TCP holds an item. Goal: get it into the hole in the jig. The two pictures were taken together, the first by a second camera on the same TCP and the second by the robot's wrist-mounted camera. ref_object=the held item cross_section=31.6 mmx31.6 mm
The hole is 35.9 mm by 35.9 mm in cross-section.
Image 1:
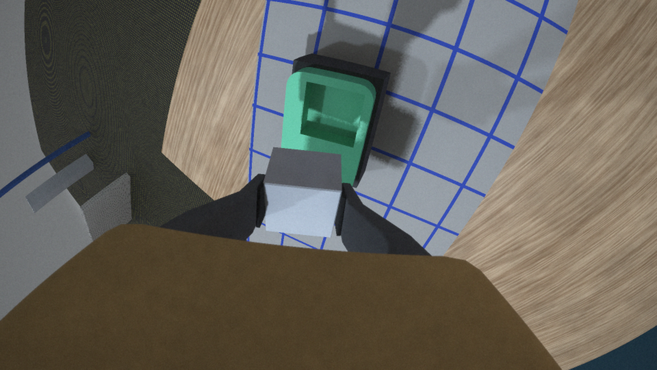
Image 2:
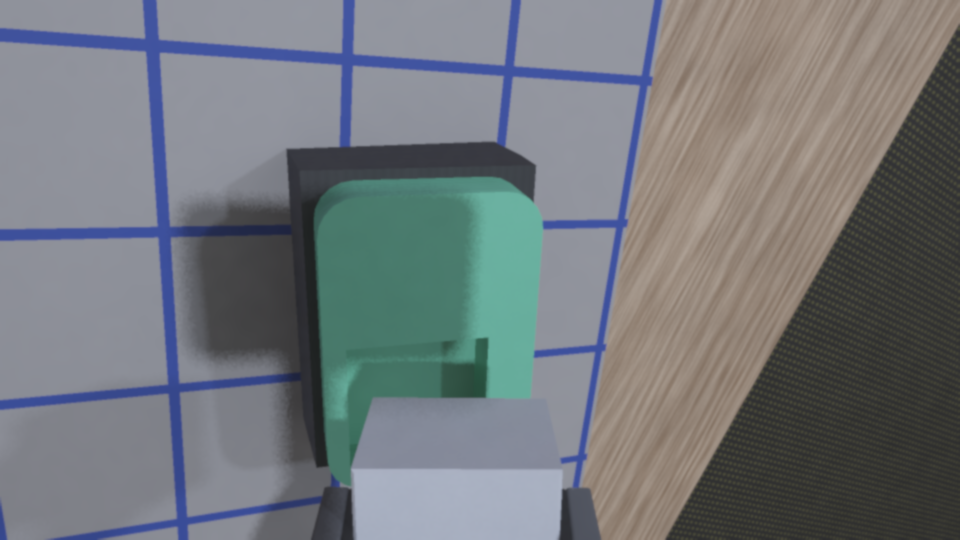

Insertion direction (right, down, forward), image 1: [0.25, -0.55, 0.79]
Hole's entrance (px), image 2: (418, 405)
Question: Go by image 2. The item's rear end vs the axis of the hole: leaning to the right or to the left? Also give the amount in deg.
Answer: 12° left
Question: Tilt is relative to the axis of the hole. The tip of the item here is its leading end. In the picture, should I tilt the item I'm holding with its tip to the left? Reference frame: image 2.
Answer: Yes
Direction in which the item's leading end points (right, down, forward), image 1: [0.02, -0.68, 0.73]
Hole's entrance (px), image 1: (330, 115)
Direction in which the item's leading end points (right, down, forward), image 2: [-0.01, -0.26, 0.96]
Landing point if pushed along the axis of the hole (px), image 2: (414, 356)
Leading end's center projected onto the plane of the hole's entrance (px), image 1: (328, 136)
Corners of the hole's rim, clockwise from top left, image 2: (346, 350), (488, 337), (483, 454), (350, 472)
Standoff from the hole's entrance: 47.2 mm
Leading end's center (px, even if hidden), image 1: (304, 175)
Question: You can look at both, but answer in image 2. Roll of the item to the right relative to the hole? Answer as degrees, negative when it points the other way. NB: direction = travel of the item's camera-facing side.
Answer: -1
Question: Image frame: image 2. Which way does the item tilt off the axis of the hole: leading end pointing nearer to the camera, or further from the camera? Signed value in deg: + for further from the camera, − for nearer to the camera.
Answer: +10
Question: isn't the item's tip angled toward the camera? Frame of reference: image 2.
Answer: no
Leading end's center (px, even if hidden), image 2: (459, 473)
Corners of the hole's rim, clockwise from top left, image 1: (306, 81), (365, 94), (353, 147), (300, 133)
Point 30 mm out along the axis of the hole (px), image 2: (444, 478)
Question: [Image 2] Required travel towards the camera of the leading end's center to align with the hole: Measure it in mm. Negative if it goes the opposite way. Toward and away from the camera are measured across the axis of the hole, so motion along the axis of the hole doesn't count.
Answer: -14.2
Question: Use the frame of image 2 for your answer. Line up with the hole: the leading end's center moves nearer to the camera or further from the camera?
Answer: Further
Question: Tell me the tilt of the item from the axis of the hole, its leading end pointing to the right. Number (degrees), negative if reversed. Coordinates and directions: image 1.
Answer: -14
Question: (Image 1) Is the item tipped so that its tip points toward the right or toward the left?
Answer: Its tip points toward the left.
